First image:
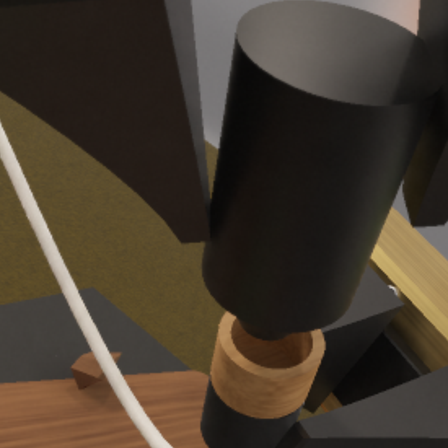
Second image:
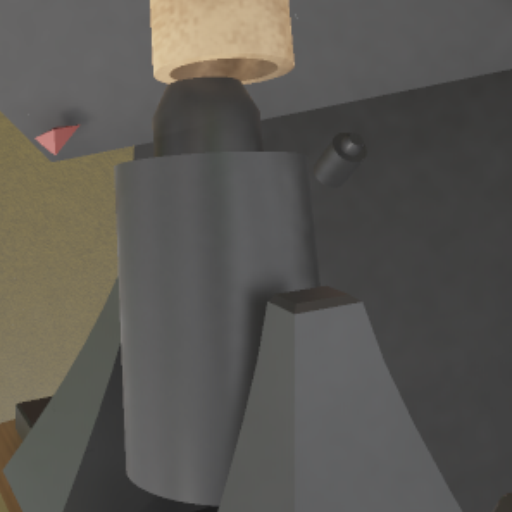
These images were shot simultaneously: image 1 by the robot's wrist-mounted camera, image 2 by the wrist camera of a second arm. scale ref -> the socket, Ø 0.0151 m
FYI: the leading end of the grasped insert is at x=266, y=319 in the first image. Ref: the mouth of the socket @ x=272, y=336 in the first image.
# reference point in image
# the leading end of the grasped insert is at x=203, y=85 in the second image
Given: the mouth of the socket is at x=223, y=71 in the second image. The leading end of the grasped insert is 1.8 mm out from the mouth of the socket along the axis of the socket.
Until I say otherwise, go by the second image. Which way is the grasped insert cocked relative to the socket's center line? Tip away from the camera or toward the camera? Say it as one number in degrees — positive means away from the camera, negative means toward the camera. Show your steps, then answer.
If it were straight, the grasped insert would be seen about 78° from end-on
It's seen about 78° from end-on
Its tail end leans 78 - 78 = 0°
So: 0

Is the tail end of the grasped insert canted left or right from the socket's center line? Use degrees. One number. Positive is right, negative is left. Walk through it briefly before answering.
Tip at x=203, y=85
30 mm back along its center line: x=219, y=310
If it were straight, that would be at x=217, y=310
The difference has a component of 1.7 px right
At about 7.77 px/mm, that's 1.7 / 7.77 = 0.2 mm
Its tail end leans asin(0.2 / 30) = 0° that way
So: 0

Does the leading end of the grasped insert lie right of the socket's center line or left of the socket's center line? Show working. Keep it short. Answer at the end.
Tip at x=203, y=85, socket at x=223, y=71
Gap along the axis ≈ 1.8 mm
Pushed straight in, it lands at x=202, y=72
Its miss has a component of 20.3 px left
Scale that way ≈ 7.21 px/mm
Offset = 20.3 / 7.21 = 2.8 mm
So: Left
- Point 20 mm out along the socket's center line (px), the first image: x=297, y=251
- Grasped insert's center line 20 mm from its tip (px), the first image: x=290, y=231
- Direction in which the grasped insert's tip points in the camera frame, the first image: [-0.15, 0.61, 0.78]
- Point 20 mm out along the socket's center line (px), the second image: x=233, y=217
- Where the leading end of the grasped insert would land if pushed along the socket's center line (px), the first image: x=264, y=325

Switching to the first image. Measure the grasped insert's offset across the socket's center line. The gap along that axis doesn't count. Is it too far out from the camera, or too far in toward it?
Too far out from the camera, 2.1 mm.

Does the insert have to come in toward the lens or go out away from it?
in
